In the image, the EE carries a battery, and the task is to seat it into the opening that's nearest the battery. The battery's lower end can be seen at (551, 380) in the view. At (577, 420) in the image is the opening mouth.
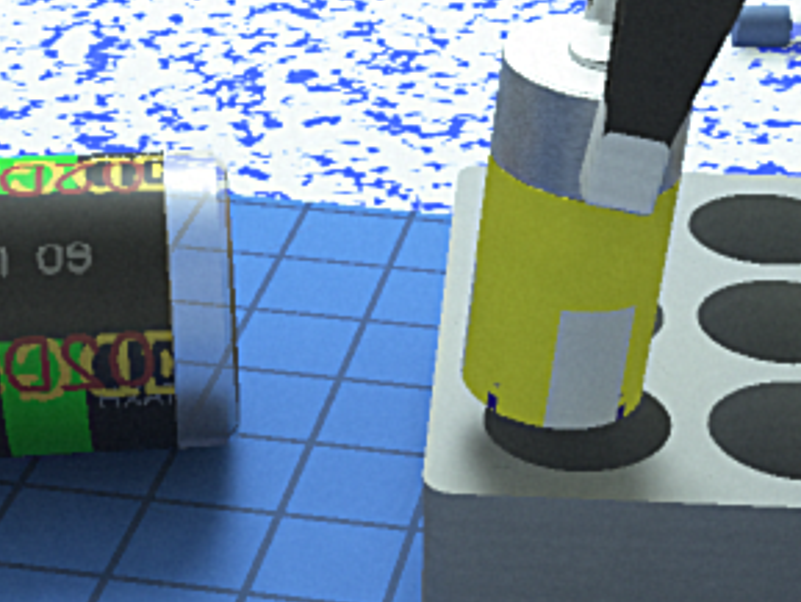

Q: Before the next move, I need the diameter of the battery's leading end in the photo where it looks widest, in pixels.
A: 182 px
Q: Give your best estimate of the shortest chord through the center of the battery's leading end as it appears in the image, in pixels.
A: 95 px
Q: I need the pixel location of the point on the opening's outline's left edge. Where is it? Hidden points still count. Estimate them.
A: (483, 416)
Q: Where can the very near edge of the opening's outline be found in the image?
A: (575, 471)
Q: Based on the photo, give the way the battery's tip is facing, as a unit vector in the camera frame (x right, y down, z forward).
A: [-0.11, 0.85, 0.51]
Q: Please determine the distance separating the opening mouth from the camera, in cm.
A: 31.3 cm
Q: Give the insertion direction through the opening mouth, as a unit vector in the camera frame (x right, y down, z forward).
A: [-0.02, 0.87, 0.49]
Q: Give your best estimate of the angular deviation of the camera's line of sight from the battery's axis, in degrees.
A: 58.5°
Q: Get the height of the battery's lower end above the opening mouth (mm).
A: 6.5 mm
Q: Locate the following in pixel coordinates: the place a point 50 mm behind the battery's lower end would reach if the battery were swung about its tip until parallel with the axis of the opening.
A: (565, 51)
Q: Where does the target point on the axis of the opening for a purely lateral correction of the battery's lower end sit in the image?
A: (579, 381)
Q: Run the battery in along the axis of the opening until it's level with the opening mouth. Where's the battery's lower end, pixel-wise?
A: (549, 419)
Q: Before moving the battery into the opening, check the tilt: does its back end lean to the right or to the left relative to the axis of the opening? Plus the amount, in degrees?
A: right, 5.4°
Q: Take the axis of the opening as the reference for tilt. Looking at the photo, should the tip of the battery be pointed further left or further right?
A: It should be pointed further right.
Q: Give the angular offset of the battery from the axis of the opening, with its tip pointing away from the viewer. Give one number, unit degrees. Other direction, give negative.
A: 1.1
